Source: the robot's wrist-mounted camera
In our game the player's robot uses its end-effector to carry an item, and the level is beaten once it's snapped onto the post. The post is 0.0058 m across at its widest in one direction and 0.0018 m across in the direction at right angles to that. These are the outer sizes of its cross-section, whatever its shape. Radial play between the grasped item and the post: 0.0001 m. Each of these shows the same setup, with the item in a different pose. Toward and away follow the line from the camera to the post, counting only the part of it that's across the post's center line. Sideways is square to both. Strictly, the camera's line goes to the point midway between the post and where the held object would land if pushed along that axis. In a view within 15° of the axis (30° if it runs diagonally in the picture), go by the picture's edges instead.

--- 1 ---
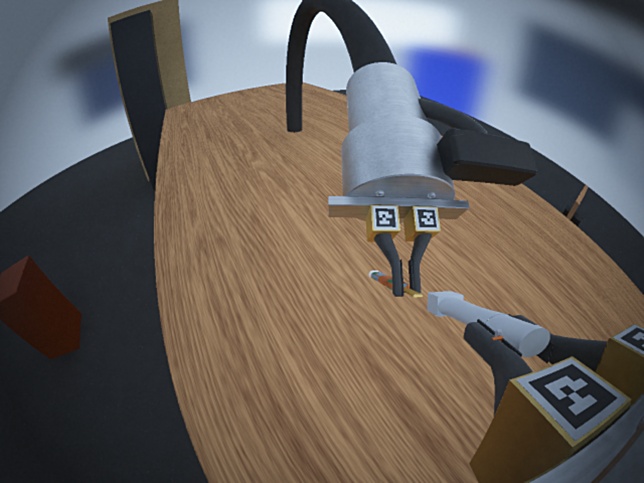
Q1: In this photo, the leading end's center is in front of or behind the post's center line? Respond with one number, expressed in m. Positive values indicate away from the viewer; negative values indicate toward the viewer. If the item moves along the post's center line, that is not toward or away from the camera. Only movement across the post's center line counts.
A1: 0.0031
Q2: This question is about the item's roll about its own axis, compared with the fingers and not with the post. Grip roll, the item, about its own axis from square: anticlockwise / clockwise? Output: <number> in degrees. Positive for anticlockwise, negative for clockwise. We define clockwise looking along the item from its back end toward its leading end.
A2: 0
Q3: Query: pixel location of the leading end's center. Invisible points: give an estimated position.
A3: [439, 300]
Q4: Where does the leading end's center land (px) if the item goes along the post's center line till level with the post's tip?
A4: [424, 294]

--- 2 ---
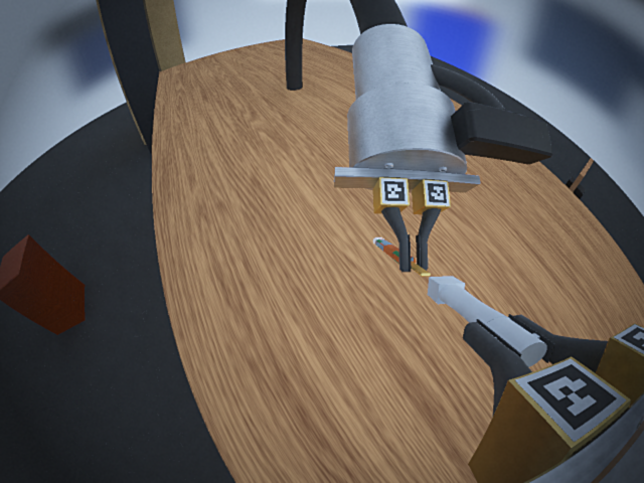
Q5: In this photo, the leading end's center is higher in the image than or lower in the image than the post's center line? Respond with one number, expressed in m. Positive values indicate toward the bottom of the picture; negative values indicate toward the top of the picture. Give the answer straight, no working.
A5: 0.0000
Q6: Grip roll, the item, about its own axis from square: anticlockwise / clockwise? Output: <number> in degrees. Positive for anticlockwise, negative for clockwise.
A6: 0
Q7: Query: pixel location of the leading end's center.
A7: [440, 285]
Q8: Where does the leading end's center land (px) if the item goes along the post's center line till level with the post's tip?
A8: [425, 274]

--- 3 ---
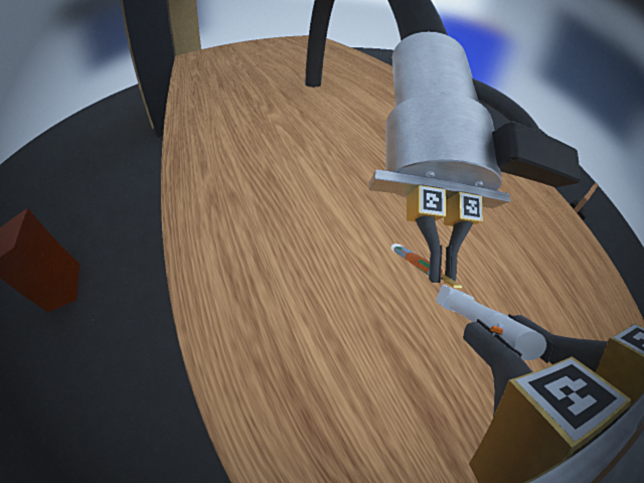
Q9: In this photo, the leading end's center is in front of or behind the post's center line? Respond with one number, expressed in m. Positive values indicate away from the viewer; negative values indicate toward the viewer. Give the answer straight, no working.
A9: -0.0099
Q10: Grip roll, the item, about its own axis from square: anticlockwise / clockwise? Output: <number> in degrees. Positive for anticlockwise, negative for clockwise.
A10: -22
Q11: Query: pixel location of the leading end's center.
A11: [449, 297]
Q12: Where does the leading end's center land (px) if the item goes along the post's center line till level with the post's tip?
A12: [438, 288]

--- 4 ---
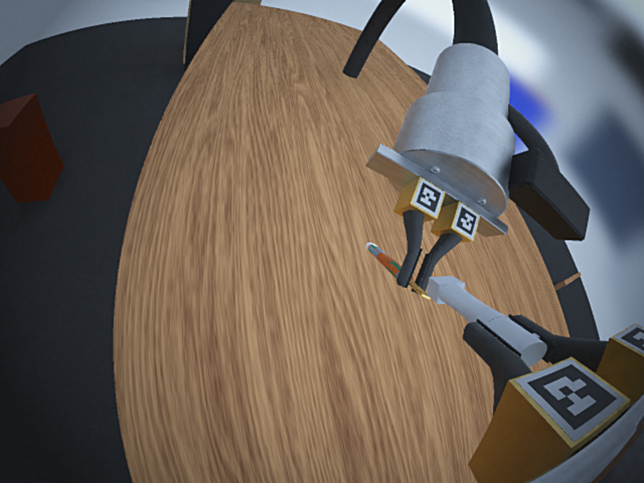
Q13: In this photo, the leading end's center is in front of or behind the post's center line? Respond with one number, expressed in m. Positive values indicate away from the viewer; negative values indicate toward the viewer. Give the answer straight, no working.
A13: 0.0019
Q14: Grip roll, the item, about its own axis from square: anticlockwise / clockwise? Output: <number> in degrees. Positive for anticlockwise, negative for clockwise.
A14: 0
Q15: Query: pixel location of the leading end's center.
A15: [440, 285]
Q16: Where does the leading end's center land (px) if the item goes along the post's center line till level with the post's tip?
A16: [439, 285]

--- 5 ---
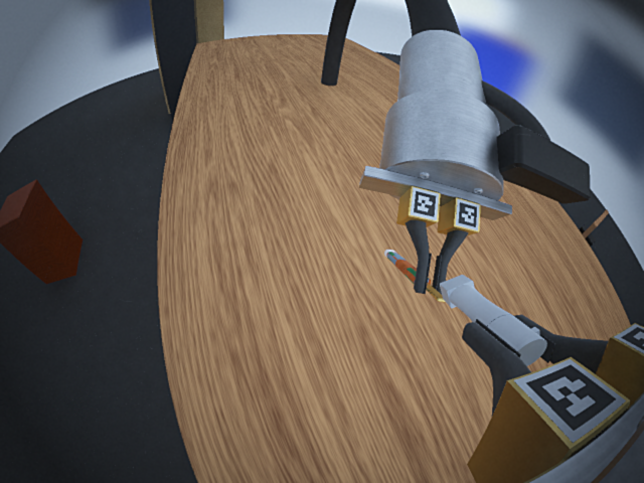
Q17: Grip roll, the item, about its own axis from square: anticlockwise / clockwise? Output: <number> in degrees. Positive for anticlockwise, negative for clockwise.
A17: 20
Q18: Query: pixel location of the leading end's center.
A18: [453, 287]
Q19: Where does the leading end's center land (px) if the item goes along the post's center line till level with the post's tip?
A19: [451, 285]

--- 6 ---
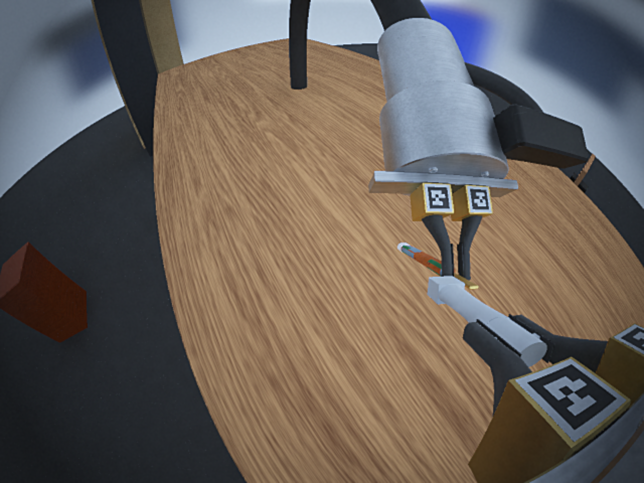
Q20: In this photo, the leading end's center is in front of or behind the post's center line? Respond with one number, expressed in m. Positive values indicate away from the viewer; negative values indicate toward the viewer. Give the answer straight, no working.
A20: -0.0199
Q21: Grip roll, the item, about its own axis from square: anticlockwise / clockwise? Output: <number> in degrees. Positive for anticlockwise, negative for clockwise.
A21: 0
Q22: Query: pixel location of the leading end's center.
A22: [440, 285]
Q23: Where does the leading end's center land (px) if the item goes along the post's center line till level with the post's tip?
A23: [438, 284]

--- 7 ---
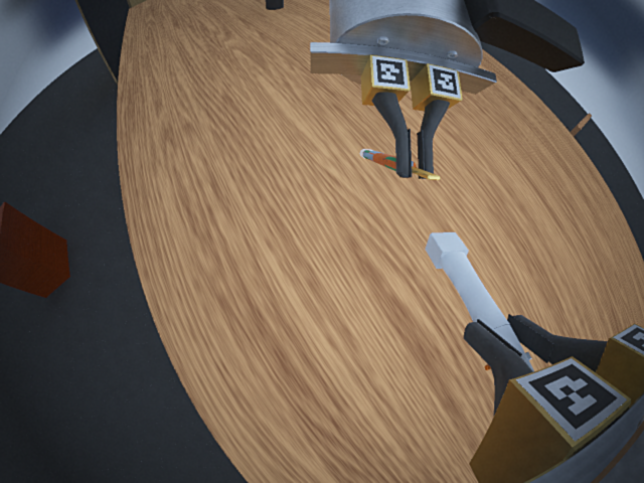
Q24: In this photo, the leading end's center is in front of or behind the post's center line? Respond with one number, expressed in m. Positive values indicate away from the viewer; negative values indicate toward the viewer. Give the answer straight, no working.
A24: 0.0172
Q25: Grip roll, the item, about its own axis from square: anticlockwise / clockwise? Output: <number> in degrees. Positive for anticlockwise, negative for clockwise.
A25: -2
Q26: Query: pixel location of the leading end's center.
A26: [440, 240]
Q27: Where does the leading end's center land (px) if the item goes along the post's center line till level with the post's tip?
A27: [438, 239]
